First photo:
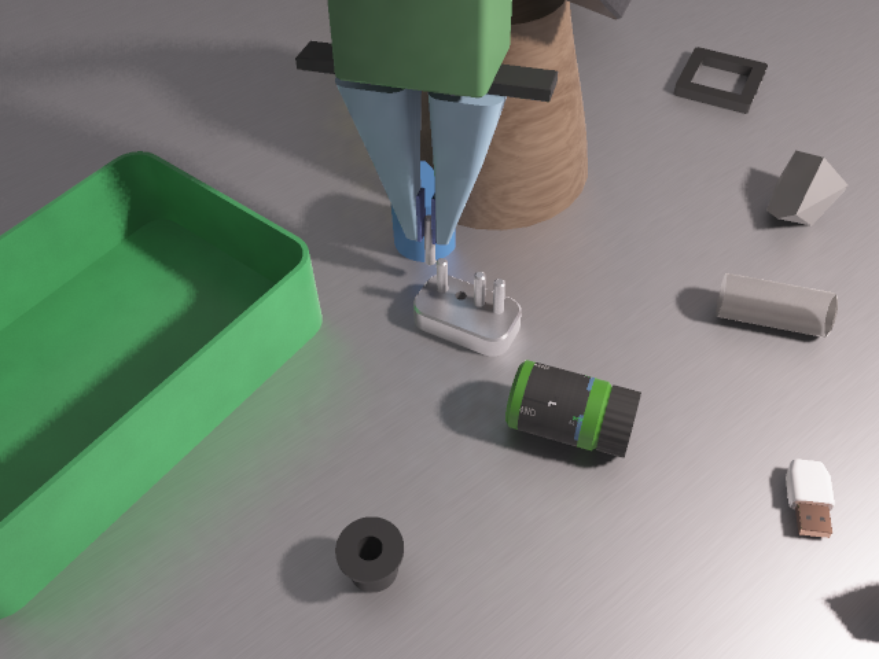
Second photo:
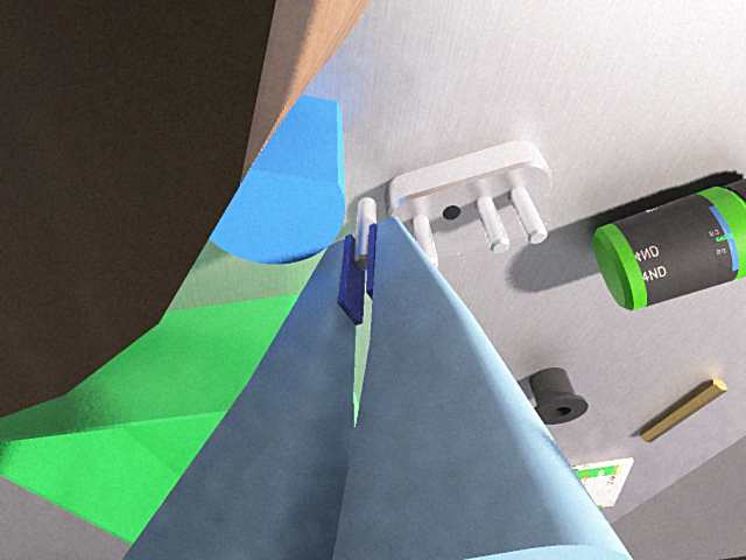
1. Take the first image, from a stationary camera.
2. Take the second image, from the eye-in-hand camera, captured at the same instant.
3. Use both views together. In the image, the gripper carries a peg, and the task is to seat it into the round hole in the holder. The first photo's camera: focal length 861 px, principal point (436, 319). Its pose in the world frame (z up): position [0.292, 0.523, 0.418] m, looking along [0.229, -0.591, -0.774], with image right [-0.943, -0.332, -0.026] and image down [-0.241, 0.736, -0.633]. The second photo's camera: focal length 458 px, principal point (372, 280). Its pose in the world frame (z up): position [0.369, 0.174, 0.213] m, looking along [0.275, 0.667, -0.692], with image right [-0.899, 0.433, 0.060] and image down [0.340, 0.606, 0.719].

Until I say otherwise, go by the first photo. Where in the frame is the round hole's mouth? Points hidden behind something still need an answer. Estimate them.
(460, 295)
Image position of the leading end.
(430, 263)
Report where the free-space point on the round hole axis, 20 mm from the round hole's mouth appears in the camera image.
(460, 267)
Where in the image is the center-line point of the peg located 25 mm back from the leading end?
(429, 222)
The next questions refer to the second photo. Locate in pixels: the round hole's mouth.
(451, 212)
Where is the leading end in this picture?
(367, 204)
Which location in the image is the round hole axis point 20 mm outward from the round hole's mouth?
(464, 258)
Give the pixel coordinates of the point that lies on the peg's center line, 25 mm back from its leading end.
(364, 256)
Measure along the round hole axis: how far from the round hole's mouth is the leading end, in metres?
0.0004 m
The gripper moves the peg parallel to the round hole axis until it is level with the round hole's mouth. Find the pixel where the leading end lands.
(367, 203)
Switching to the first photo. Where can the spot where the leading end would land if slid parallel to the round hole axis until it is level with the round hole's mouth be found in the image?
(430, 263)
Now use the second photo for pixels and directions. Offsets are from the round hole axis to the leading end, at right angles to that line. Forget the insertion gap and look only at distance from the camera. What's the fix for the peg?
Move it away from the camera.
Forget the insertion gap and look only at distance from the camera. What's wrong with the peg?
Too close to the camera.
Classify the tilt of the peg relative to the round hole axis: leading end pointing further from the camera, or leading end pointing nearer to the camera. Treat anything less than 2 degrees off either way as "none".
further
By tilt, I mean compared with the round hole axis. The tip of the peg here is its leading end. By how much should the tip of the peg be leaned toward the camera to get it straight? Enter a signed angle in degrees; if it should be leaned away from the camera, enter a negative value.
6.5°
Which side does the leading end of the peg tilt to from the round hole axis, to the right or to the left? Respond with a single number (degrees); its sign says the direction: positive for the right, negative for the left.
3.4
